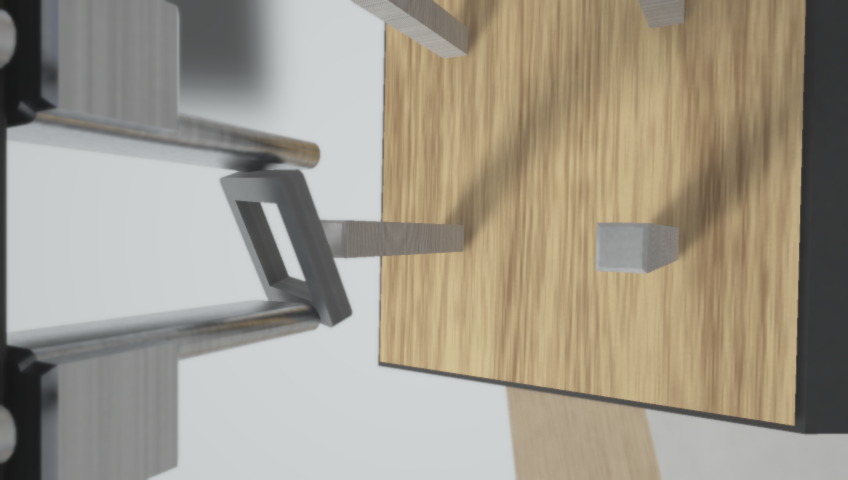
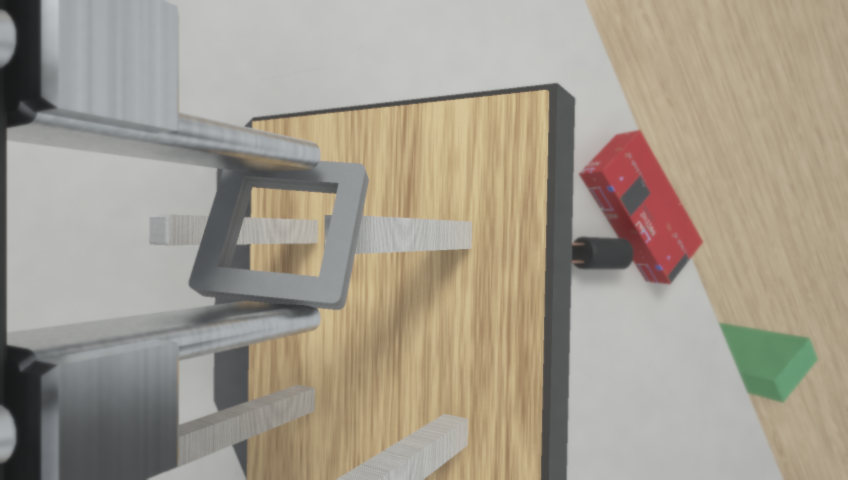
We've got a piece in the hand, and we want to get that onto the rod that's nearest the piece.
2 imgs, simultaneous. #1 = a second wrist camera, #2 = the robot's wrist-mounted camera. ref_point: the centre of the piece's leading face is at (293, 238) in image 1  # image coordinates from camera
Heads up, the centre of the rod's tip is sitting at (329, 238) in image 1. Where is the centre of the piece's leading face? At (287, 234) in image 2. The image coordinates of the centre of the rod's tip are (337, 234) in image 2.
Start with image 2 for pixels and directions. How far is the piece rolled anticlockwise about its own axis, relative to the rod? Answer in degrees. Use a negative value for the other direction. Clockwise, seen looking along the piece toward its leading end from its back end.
1
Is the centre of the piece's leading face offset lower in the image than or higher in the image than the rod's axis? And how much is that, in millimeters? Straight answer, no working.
0.0 mm
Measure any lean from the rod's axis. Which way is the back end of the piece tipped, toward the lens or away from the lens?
Toward the lens
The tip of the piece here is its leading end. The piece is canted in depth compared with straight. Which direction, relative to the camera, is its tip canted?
Away from the camera
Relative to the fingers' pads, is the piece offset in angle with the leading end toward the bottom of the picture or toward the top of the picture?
Down
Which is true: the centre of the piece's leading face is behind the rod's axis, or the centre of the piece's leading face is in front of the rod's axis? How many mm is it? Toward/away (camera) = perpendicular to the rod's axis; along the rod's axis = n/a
1.8 mm behind
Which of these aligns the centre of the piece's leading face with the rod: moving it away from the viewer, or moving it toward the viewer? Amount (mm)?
1.8 mm toward
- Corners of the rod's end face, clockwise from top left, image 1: (317, 222), (341, 223), (341, 254), (316, 253)
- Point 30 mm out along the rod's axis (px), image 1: (204, 239)
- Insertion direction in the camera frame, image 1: [0.48, 0.00, 0.88]
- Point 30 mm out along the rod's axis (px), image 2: (213, 233)
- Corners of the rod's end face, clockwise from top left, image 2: (325, 218), (350, 218), (349, 250), (324, 249)
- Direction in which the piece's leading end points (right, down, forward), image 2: [0.08, 0.41, 0.91]
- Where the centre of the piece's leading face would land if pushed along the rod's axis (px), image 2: (330, 234)
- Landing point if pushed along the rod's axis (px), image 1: (336, 238)
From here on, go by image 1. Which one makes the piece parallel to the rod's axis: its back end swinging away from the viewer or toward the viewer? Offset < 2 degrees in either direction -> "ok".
Toward
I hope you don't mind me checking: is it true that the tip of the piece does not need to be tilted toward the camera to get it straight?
Yes
